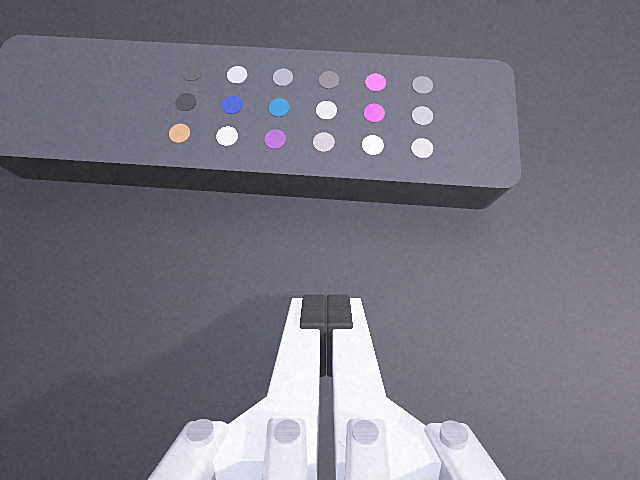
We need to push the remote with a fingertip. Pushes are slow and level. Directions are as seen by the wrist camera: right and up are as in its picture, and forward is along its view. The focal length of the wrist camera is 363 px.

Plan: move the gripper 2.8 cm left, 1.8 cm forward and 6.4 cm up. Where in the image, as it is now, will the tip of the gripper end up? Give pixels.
(247, 124)

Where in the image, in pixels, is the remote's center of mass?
(249, 122)

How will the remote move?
It slides along with almost no turn.

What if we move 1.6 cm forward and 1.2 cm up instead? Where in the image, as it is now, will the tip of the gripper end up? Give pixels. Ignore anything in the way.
(325, 273)
